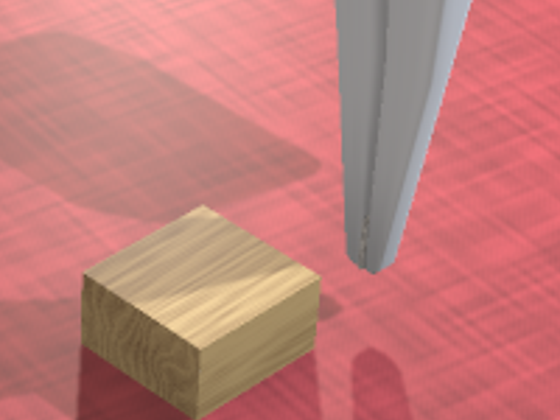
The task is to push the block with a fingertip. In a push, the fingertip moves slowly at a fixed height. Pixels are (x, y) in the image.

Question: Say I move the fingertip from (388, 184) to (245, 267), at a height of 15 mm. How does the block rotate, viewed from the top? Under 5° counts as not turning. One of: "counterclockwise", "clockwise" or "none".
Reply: none
